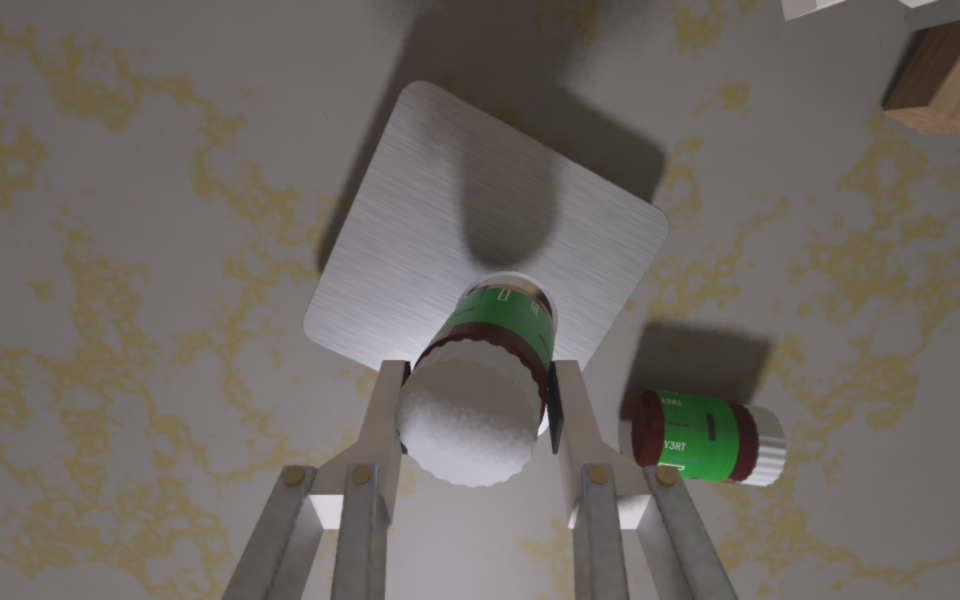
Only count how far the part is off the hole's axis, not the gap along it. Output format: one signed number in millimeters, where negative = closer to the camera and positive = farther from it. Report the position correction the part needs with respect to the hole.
6.7
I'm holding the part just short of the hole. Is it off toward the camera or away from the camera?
It's off toward the camera.
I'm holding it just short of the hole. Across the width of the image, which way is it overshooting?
To the left.
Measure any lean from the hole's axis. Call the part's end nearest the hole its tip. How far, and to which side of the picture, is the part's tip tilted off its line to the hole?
12° to the right
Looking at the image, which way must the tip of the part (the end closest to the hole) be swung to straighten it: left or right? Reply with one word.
left
